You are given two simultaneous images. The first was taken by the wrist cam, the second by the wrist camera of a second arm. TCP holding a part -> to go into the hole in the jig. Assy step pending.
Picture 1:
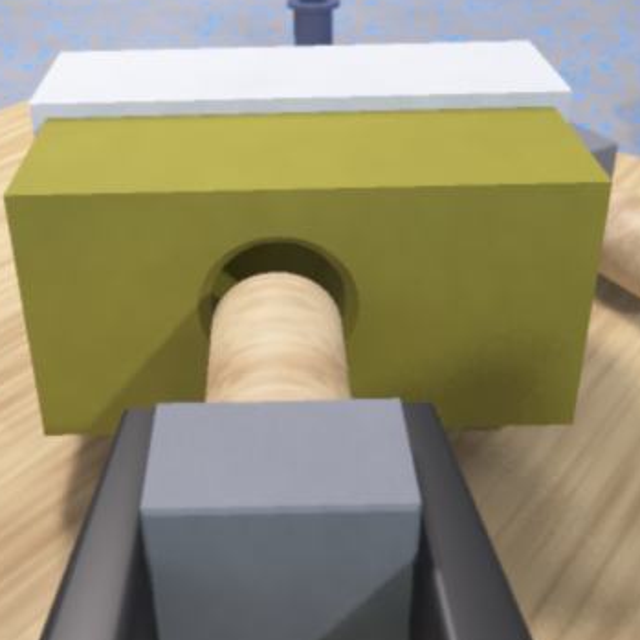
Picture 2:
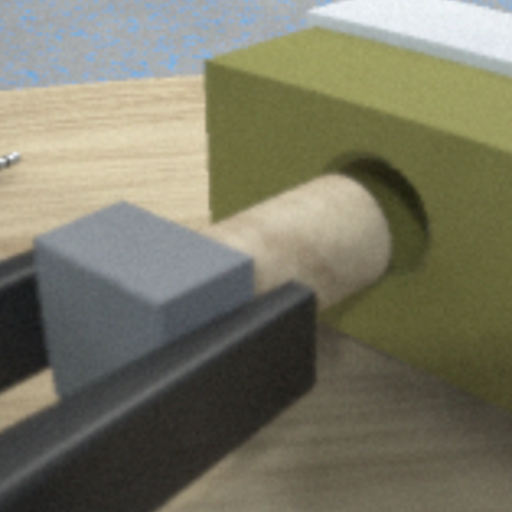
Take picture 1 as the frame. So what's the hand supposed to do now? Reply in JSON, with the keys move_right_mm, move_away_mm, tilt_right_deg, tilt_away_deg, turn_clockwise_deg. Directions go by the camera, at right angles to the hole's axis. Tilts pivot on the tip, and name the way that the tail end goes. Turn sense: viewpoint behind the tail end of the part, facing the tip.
{"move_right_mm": 0.4, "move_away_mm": 0.6, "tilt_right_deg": 0, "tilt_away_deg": 0, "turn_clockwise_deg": 0}
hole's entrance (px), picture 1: x=278, y=307
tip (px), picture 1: x=276, y=328
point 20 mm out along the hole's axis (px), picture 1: x=280, y=382
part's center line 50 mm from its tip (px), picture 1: x=282, y=583
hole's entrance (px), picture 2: x=371, y=221
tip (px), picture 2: x=343, y=230
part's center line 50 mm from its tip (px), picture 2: x=117, y=346
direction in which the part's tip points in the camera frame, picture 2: [0.71, -0.41, 0.57]
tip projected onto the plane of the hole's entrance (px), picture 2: x=369, y=218
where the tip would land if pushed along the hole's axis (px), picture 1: x=276, y=304
